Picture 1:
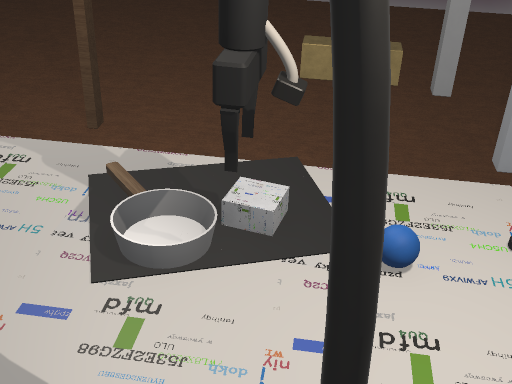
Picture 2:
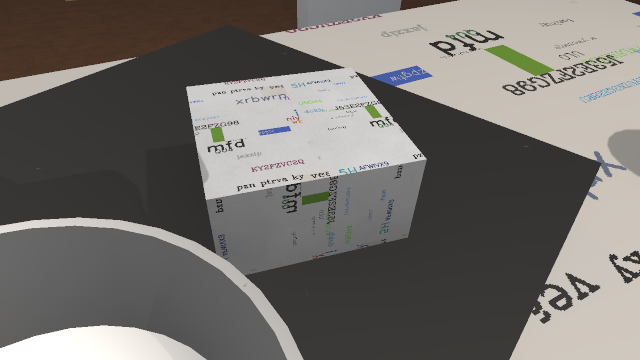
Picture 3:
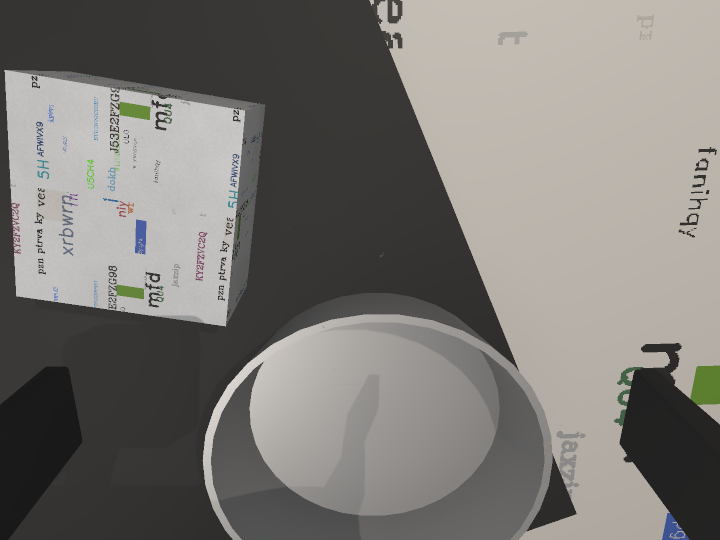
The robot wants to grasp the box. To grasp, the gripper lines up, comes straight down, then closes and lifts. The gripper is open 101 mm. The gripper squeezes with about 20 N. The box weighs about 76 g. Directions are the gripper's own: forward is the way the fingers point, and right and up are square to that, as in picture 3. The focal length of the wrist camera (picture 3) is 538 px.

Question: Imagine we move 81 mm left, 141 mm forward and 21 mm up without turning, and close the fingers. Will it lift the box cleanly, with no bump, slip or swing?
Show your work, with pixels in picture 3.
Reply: Open fingertips: [35, 167] and [280, 169]
Their height above the table: 14 mm
Way in: clear.
The fingers overlap it by 30 mm from their tips.
Width at the pads: 83 mm
Once gripped, the pads press on it about 10° from head-on.
Weight: about 76 g
Center of mass: [146, 196], 10 mm horizontally from the middle of where it's gripped
The pads can hold that.
Answer: Yes
